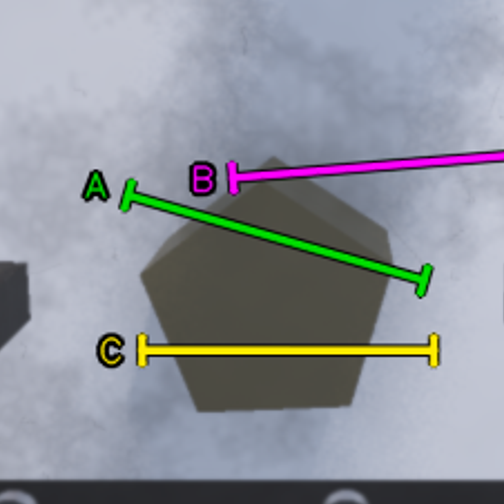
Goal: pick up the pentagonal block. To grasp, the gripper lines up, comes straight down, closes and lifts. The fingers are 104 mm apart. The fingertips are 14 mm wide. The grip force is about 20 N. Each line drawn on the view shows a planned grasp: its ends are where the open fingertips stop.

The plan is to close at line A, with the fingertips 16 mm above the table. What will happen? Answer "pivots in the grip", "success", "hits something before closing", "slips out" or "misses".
success
